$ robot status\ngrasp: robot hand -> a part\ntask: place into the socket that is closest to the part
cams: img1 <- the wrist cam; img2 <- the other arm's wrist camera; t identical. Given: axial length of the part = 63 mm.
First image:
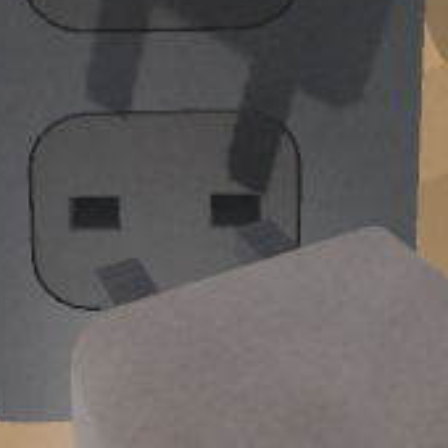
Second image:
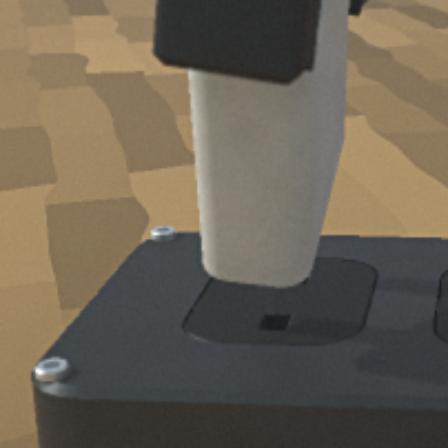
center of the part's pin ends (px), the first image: [185, 253]
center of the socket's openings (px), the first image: [165, 212]
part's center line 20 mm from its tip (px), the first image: [261, 352]
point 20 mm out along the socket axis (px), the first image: [172, 317]
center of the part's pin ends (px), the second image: [280, 261]
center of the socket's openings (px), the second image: [285, 297]
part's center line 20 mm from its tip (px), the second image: [278, 183]
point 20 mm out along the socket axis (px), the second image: [282, 200]
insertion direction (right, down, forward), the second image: [-0.02, 0.96, 0.29]
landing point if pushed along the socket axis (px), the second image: [281, 302]
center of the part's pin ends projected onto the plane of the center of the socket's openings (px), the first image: [181, 214]
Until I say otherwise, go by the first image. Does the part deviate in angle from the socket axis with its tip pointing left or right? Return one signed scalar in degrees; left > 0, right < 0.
23
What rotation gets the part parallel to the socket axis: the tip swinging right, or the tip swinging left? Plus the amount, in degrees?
23 degrees right
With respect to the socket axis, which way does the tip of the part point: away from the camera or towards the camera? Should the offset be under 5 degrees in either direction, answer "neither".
neither
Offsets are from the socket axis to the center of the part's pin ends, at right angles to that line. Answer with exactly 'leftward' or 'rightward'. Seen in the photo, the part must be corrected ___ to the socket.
leftward
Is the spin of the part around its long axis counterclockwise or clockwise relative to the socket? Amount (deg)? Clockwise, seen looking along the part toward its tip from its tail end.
1 degree clockwise
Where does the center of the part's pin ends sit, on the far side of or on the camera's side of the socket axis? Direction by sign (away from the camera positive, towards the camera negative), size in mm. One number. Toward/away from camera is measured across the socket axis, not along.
0.6
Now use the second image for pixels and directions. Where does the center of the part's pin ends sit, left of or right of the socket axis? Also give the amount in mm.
0.9 mm left
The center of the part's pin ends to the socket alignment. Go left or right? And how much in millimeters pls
0.9 mm right
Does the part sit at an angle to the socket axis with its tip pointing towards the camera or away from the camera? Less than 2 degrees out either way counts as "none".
away
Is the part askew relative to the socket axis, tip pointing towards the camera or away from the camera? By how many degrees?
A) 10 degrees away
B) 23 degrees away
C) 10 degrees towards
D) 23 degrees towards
B
